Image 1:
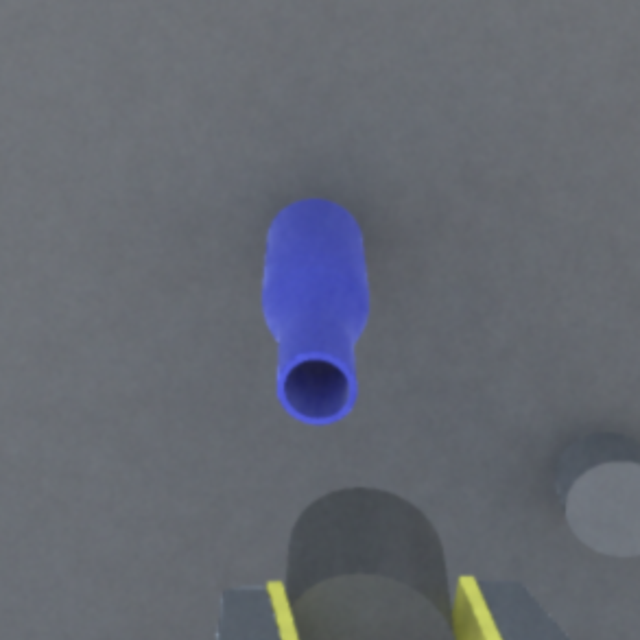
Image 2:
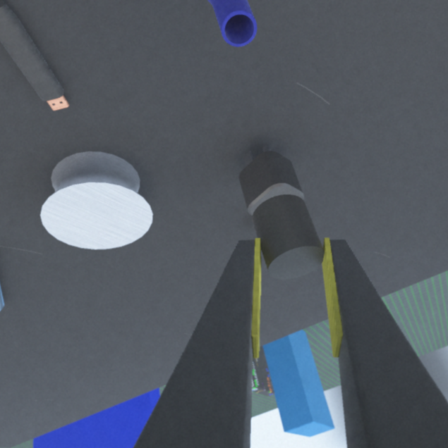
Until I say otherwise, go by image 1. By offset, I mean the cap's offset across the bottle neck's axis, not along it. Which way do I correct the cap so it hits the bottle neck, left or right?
left
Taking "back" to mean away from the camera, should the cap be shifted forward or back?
back
